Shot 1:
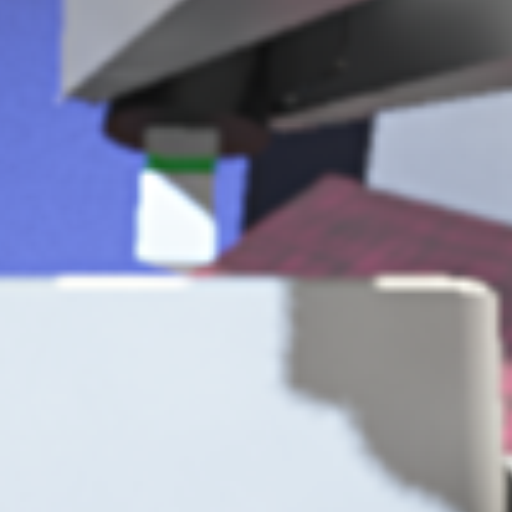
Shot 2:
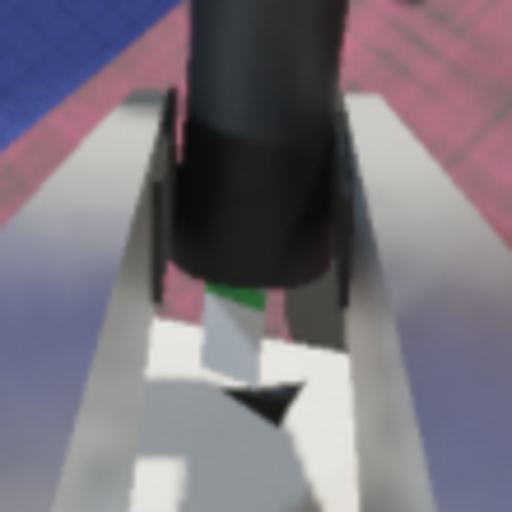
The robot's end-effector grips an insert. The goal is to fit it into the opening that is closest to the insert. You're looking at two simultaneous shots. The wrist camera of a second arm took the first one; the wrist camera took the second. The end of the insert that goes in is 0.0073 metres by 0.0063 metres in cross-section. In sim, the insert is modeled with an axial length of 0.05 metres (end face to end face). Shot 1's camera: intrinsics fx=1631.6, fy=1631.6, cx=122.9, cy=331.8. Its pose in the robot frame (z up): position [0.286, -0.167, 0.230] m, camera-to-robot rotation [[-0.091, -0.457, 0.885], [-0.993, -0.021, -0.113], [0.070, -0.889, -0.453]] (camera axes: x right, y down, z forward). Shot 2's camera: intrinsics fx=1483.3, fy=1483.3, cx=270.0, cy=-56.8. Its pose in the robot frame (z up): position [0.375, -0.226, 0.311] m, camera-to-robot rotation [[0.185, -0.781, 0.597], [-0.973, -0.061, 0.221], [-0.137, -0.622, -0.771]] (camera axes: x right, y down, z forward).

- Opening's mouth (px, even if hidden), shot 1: (194, 325)
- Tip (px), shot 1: (177, 265)
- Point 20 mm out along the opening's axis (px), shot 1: (193, 137)
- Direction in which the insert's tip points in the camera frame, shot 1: [-0.07, 0.98, -0.21]
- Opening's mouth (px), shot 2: (268, 398)
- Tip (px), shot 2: (239, 370)
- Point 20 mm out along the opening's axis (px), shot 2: (269, 229)
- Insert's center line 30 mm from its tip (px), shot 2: (260, 104)
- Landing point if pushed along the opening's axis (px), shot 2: (239, 415)
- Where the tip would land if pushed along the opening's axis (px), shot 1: (178, 317)
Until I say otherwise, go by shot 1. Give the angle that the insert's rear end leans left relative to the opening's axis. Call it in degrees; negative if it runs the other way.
-4
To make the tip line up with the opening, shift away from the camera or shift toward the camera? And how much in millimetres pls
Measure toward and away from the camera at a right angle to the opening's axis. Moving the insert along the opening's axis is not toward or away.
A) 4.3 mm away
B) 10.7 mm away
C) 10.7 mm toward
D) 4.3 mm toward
A
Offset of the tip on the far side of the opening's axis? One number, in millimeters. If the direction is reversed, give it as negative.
-4.3
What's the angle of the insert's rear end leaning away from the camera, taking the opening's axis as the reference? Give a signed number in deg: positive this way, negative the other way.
+2
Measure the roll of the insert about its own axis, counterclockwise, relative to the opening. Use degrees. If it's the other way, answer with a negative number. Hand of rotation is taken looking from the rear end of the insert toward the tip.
+20
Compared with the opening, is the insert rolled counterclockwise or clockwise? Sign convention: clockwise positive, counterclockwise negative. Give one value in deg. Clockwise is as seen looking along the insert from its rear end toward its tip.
-20
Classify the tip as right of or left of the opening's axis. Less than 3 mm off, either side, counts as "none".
none
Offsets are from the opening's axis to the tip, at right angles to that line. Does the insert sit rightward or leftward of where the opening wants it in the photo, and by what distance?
Leftward, 1.6 mm
